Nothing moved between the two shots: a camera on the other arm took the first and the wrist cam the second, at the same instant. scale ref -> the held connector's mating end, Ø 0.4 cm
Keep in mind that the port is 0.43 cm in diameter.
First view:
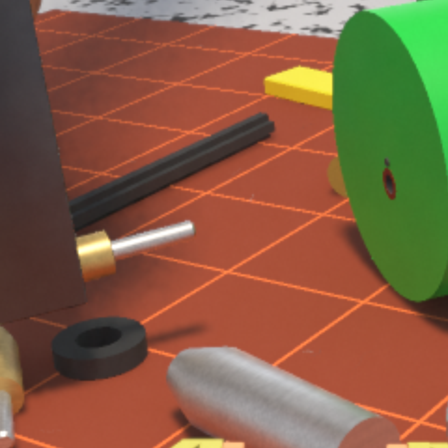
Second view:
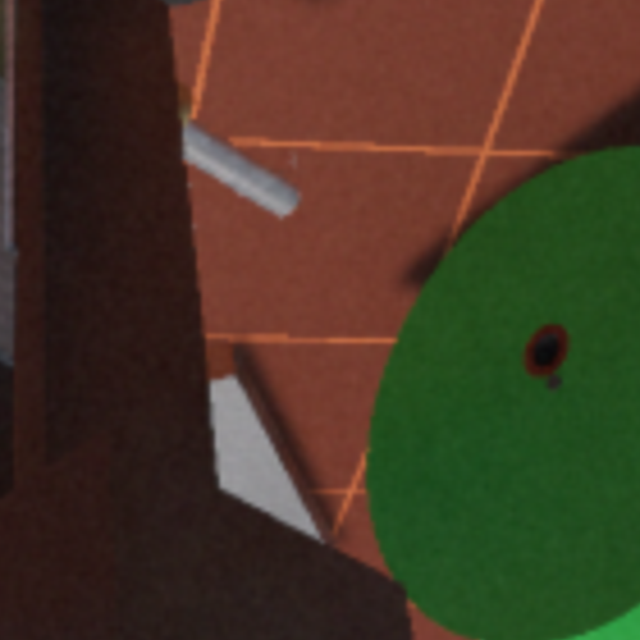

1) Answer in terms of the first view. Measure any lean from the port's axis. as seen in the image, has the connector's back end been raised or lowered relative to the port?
it's been lowered.
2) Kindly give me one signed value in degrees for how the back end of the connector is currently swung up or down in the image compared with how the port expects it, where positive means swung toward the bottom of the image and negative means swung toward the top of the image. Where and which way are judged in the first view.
+3°
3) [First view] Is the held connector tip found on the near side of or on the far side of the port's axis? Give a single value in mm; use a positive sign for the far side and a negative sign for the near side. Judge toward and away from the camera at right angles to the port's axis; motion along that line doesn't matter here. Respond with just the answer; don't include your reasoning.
0
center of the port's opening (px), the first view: [389, 183]
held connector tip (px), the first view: [193, 229]
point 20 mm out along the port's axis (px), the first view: [302, 202]
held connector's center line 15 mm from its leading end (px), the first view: [123, 248]
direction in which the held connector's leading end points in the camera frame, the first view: [0.91, -0.23, 0.33]
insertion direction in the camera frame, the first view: [0.92, -0.18, 0.34]
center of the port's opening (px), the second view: [546, 350]
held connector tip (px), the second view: [291, 201]
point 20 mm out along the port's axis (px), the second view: [440, 290]
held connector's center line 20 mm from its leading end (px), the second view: [149, 114]
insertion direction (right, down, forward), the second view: [0.78, 0.47, 0.41]
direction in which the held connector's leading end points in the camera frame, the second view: [0.78, 0.50, 0.37]
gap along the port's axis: 44 mm
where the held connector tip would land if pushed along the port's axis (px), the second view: [544, 347]
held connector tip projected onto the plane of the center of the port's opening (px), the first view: [389, 186]
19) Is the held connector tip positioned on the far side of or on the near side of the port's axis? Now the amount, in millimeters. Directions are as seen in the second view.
0 mm
